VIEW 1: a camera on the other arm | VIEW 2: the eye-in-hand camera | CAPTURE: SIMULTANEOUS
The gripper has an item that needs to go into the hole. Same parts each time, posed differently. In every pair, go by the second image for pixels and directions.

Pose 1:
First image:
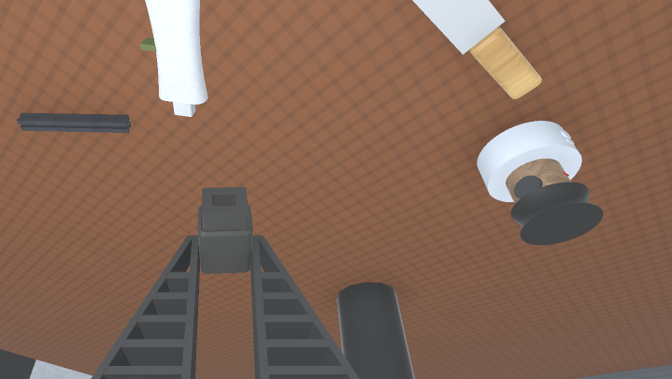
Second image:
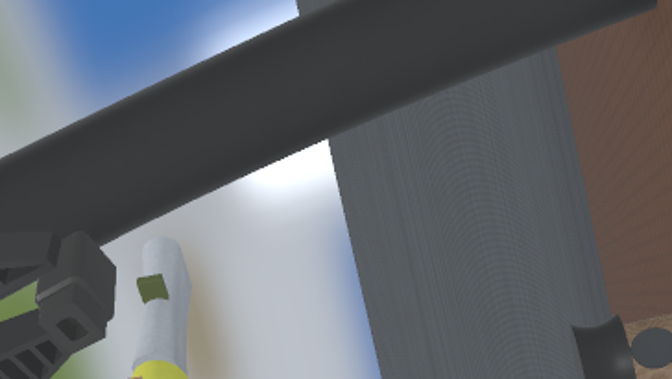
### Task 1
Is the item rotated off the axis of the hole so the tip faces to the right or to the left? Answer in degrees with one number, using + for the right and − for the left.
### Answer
2
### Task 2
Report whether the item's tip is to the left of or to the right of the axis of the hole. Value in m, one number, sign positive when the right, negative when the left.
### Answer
0.0186

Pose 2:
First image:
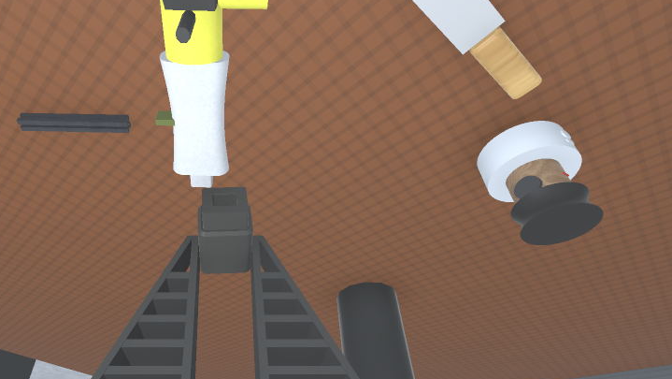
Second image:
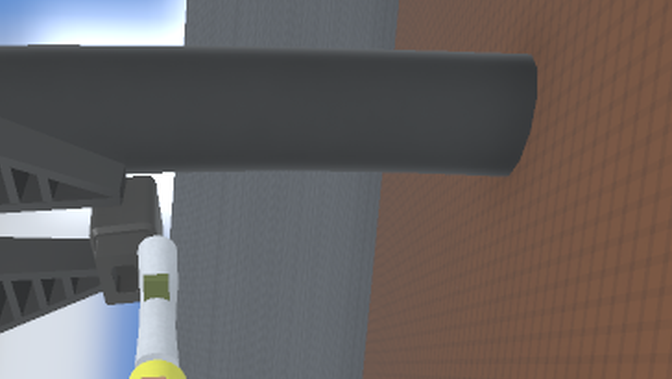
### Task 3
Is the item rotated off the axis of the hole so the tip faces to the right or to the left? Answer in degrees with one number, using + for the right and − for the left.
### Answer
0
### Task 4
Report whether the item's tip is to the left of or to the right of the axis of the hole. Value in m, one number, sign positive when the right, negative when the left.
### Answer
0.0060

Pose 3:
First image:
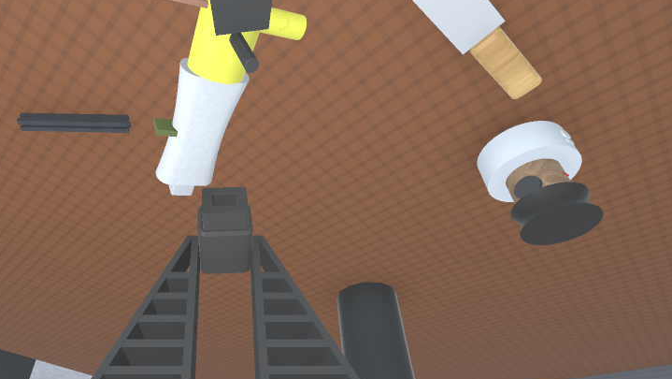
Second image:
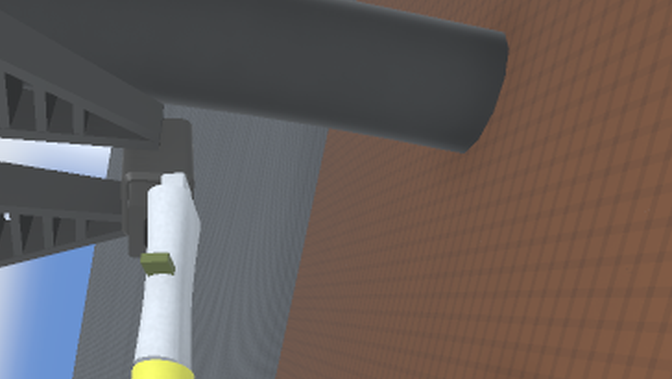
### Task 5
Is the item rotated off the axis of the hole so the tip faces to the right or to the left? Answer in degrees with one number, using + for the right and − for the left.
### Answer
4
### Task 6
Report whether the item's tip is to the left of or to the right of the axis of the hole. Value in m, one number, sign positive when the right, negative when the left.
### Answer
0.0035

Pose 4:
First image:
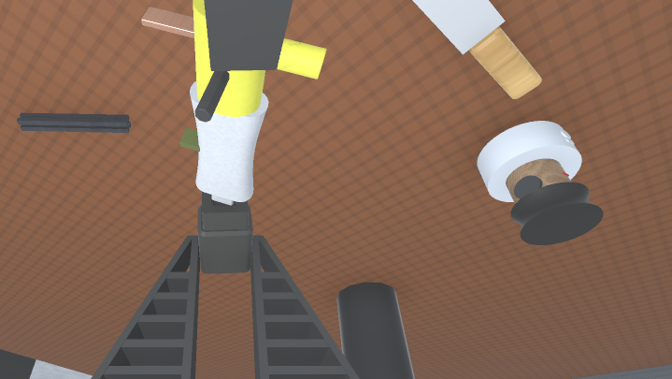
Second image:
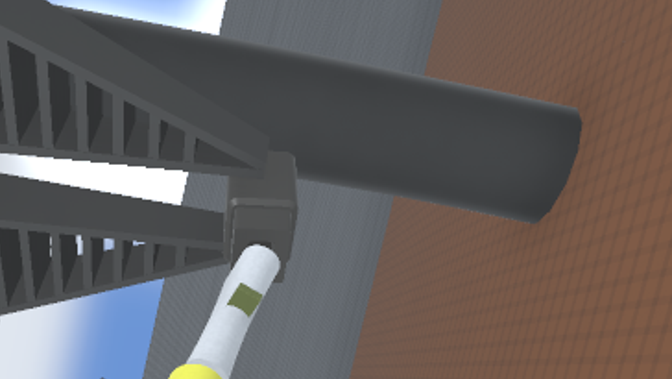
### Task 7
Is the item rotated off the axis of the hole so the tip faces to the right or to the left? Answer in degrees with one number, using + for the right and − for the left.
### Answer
17
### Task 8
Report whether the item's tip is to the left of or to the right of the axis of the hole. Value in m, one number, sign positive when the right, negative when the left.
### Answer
-0.0001

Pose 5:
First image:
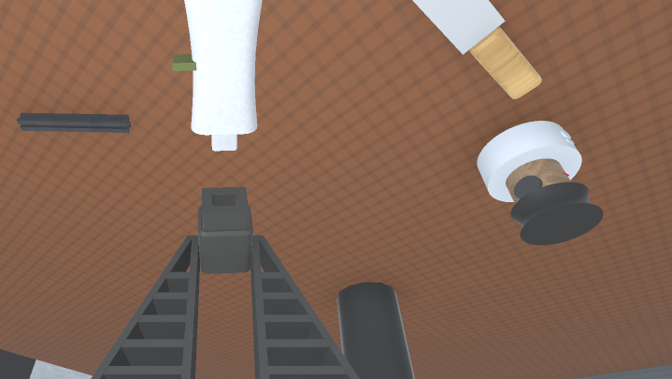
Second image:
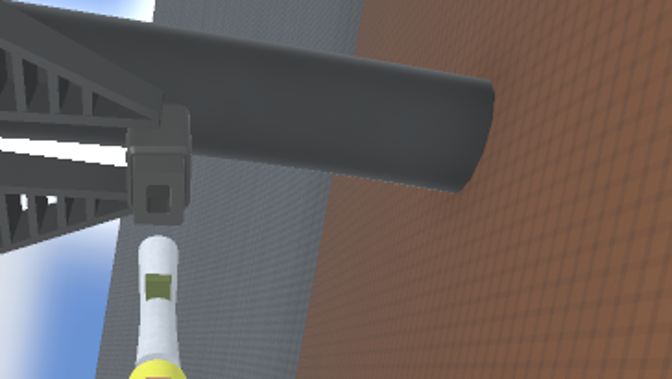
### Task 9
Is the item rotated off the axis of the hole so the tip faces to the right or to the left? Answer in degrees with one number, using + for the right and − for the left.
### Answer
0
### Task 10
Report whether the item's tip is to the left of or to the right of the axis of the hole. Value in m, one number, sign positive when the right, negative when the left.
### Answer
0.0000
